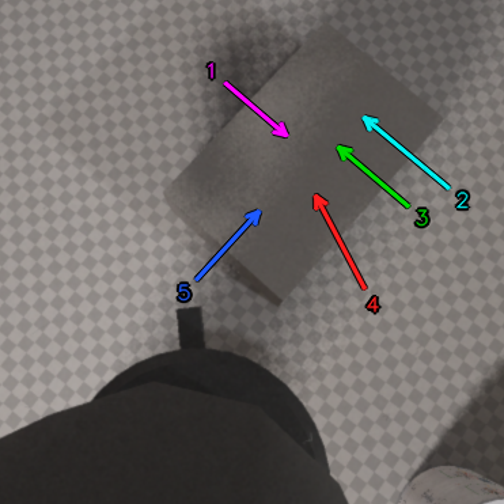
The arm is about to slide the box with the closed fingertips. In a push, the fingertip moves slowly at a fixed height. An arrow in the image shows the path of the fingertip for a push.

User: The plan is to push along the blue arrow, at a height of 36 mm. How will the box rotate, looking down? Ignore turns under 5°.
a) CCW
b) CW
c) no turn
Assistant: c
